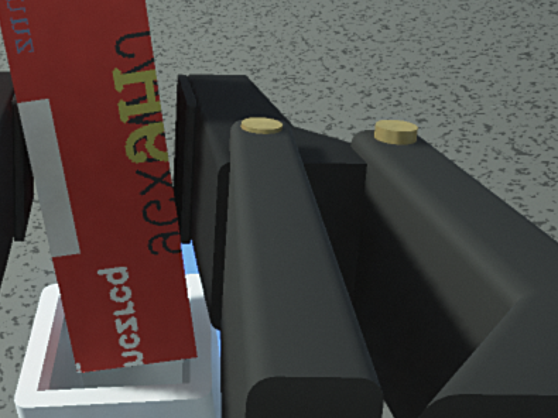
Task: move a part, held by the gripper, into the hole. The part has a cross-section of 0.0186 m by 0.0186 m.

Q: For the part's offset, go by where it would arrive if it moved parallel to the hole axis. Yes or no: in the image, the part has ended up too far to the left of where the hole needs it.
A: No

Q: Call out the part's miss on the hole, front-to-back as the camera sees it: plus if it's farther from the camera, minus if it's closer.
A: -1 mm

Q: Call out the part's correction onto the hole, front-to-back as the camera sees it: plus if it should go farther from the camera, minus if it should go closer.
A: +1 mm

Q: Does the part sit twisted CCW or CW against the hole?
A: It sits twisted 6° CCW.
